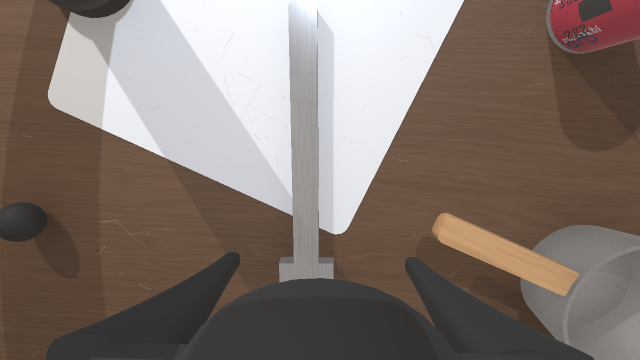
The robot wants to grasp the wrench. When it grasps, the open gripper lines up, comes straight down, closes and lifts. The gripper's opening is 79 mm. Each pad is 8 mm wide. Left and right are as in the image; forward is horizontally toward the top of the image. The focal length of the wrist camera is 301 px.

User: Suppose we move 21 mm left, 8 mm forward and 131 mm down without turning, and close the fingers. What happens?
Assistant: The fingers miss it, and close on air.
